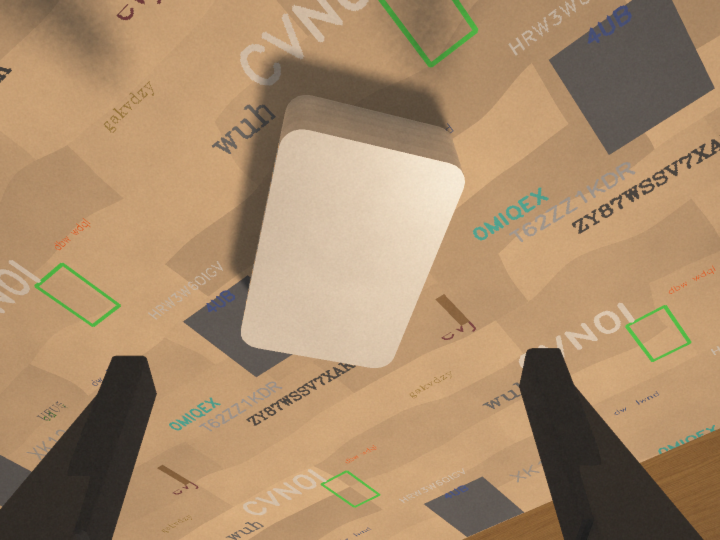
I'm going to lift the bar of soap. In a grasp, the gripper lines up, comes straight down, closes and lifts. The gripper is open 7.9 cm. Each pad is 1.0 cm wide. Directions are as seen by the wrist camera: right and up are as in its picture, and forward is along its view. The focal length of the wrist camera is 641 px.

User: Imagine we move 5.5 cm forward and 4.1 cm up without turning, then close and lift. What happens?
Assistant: It's held firmly, and lifts cleanly.

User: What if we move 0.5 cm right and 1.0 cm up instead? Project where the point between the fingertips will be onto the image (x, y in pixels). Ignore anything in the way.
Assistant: (361, 323)

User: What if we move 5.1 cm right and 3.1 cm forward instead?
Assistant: (535, 352)

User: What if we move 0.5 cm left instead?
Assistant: (314, 370)

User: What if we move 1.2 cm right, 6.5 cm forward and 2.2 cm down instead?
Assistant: (382, 407)

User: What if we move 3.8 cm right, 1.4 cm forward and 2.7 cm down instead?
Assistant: (501, 478)

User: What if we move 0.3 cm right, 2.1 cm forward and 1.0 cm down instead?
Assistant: (353, 398)

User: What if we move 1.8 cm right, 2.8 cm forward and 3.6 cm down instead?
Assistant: (411, 494)

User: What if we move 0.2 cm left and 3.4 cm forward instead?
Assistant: (336, 351)
